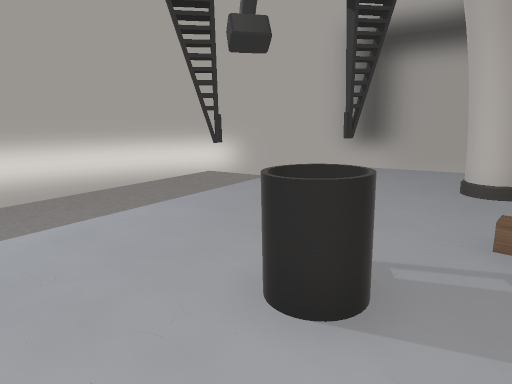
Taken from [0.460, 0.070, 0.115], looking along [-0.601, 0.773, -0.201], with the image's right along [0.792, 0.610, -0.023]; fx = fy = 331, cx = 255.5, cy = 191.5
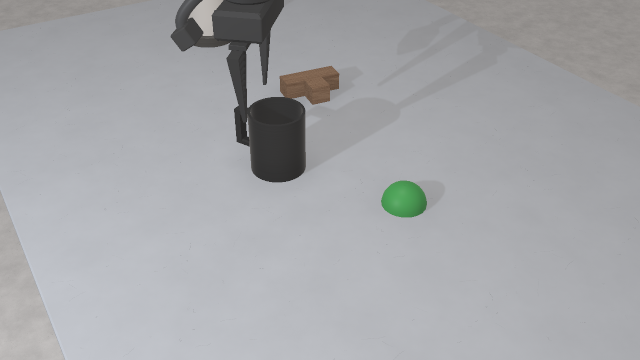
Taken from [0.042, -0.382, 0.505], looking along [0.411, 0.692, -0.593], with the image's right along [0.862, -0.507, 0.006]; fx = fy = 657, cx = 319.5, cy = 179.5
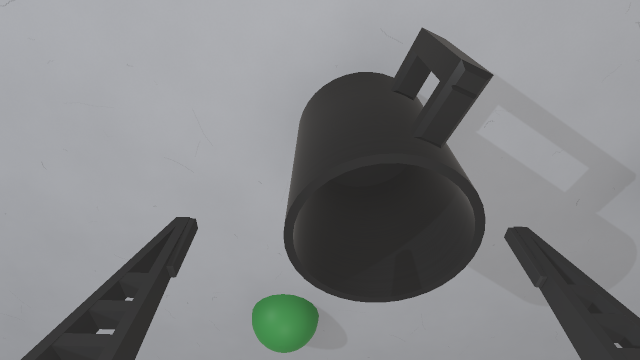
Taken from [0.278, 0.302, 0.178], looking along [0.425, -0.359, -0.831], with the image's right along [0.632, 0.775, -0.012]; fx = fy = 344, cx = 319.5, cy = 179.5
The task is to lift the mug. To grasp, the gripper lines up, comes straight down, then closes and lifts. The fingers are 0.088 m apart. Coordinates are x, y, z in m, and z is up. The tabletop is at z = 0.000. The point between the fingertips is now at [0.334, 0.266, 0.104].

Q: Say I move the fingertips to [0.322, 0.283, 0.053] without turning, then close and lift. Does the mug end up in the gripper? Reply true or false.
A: true
